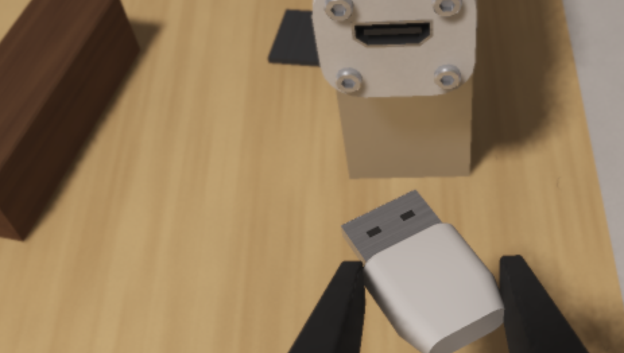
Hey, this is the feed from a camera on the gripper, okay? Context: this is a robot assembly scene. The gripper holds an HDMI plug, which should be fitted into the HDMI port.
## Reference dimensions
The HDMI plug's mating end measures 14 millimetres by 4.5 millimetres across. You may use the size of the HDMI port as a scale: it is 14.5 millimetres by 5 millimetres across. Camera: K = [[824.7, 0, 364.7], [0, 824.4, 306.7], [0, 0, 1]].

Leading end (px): (378, 215)
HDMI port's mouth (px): (392, 34)
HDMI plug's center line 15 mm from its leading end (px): (426, 278)
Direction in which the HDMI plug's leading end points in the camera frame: [-0.48, -0.71, 0.51]
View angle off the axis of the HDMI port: 40°
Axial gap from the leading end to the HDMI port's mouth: 45 mm
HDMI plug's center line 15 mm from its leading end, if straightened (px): (375, 291)
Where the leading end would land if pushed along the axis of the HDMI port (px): (387, 32)
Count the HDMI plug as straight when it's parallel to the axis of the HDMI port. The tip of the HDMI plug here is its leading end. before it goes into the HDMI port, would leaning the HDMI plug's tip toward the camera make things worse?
no
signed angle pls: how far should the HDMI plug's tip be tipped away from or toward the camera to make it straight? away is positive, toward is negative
-4°
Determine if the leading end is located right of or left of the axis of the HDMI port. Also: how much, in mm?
1 mm left
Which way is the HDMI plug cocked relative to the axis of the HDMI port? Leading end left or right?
Left
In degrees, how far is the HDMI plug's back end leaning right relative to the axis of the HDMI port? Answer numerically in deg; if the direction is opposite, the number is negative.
32
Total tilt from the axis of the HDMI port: 32°
